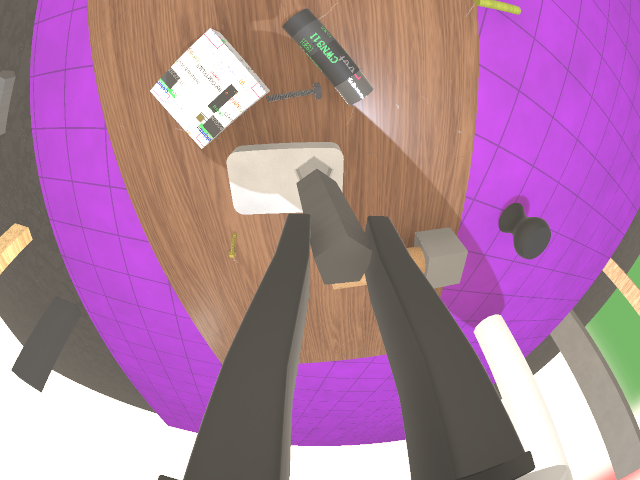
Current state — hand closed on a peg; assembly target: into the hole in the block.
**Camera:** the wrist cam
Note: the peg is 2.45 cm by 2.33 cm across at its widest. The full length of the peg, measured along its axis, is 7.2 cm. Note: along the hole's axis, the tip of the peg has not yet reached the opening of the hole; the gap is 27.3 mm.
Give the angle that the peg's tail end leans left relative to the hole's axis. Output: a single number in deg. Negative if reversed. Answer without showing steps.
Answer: -7
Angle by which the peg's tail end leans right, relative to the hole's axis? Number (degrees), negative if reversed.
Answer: +7
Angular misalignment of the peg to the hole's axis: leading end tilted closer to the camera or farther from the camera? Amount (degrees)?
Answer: closer, 1°
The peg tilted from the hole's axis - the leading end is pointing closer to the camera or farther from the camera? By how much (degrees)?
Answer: closer, 1°
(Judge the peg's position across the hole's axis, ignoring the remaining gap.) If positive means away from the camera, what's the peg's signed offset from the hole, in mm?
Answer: -2.0 mm
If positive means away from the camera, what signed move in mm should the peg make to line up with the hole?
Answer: +2.0 mm
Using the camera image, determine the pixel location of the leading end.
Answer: [316, 188]
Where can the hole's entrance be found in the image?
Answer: [314, 175]
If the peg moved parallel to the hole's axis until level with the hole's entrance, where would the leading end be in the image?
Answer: [314, 172]
